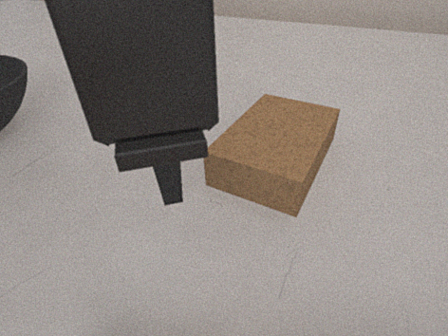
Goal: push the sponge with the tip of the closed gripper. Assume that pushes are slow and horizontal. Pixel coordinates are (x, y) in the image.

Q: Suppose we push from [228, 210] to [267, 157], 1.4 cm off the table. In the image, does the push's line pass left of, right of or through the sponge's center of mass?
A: Through it

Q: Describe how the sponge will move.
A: It slides along with almost no turn.
